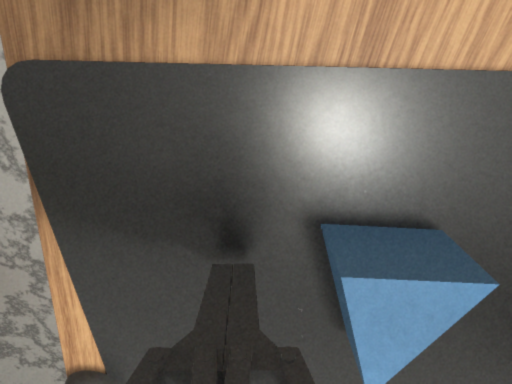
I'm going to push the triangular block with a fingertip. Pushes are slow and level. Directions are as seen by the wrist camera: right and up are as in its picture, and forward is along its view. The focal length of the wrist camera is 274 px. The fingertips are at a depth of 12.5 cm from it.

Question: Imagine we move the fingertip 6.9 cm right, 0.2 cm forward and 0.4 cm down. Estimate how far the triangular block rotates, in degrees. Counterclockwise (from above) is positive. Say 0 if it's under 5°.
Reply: -31
